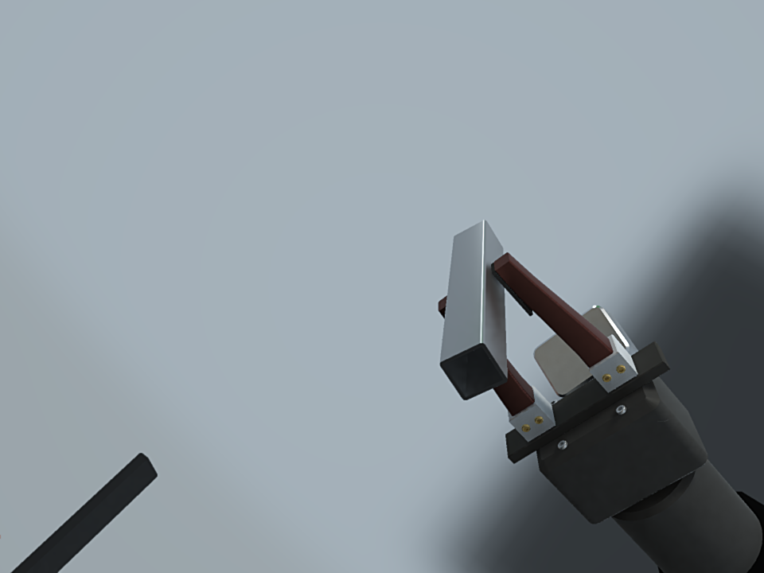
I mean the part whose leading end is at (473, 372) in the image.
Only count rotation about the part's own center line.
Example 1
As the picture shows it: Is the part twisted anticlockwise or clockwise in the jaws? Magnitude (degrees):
clockwise, 9 deg
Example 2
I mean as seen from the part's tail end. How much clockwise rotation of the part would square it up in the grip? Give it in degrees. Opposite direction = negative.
9
